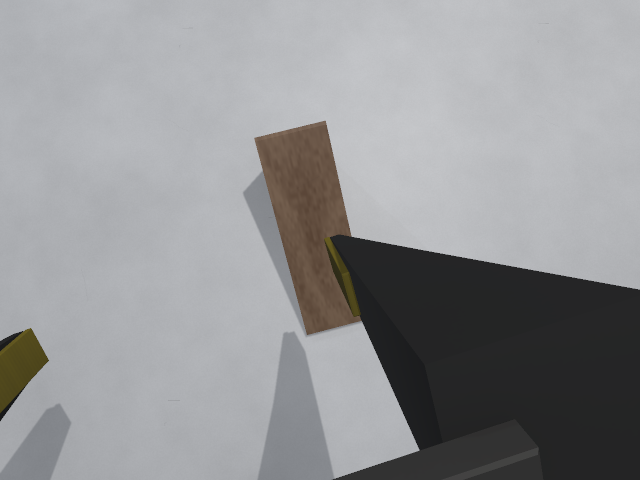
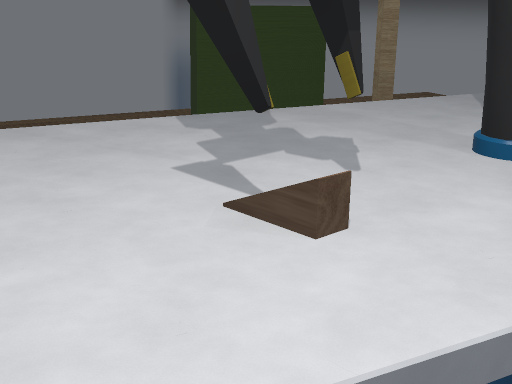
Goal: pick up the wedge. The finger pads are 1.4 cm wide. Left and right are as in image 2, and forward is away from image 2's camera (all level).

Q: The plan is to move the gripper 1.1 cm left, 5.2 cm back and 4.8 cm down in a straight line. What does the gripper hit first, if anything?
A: Nothing
